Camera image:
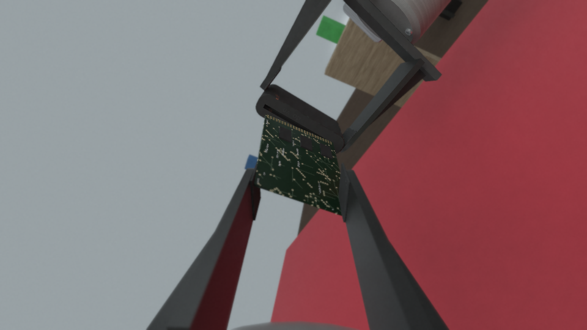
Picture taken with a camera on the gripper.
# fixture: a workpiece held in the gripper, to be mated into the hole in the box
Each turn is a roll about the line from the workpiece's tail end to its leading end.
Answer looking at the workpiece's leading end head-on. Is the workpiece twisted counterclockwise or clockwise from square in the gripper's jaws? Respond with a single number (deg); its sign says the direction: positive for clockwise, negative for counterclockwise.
-26
